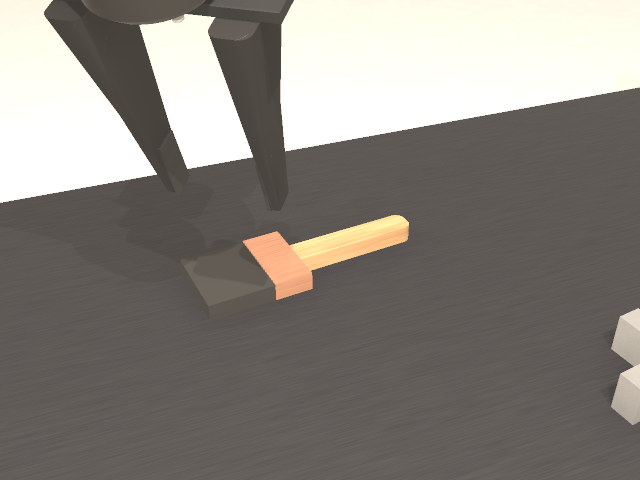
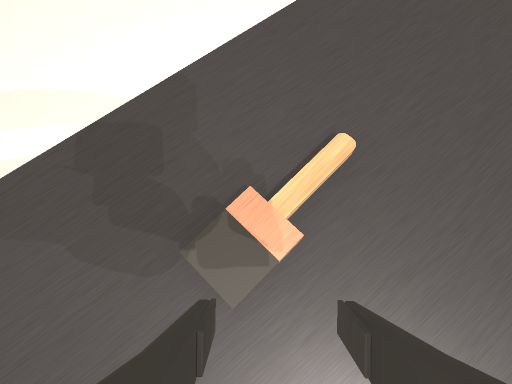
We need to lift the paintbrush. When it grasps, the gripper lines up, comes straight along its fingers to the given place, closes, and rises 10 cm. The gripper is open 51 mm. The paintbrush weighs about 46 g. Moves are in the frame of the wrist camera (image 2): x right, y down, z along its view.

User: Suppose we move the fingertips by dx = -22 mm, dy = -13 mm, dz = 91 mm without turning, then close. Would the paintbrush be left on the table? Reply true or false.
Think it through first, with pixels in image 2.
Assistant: Open fingertips: [198, 248] and [272, 249]
Their height above the table: 19 mm
Way in: clear.
Between the pads: nothing. They close 5 mm short of it.
Answer: true
